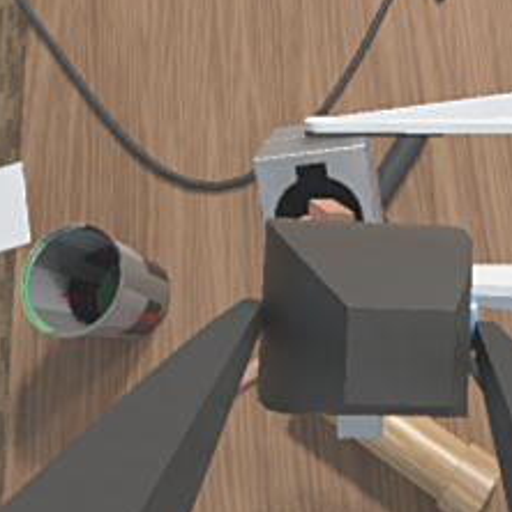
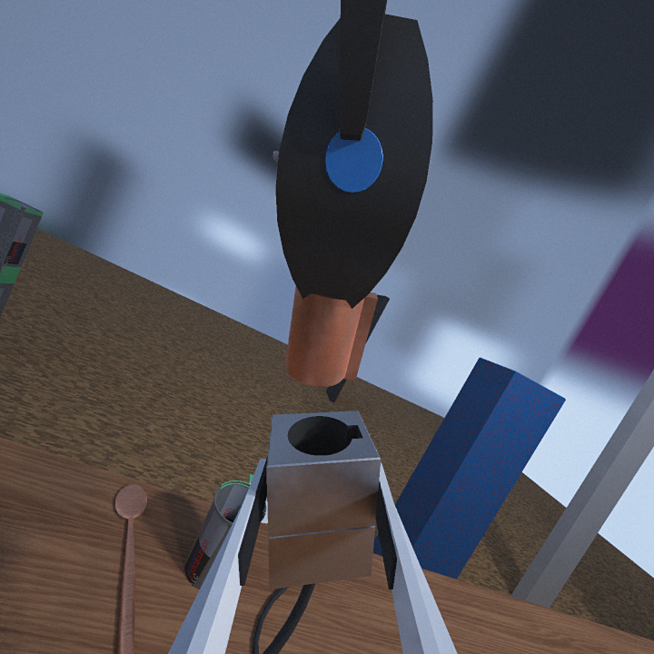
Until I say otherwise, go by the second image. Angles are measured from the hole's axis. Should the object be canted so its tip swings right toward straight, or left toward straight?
Right

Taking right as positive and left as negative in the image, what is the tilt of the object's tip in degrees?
-8°

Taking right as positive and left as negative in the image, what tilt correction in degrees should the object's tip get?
8°

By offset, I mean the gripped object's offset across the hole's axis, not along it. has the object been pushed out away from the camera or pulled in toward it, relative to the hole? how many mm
pulled in toward the camera, 1.5 mm

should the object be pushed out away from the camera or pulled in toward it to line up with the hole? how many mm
pushed out away from the camera, 1.5 mm

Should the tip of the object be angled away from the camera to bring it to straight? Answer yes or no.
no

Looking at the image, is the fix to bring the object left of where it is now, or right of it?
The fix is to bring it right.

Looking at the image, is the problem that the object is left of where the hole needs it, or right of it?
It's left of it.

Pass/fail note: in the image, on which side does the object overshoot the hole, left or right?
Left

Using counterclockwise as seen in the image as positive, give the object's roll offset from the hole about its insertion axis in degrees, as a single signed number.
-12
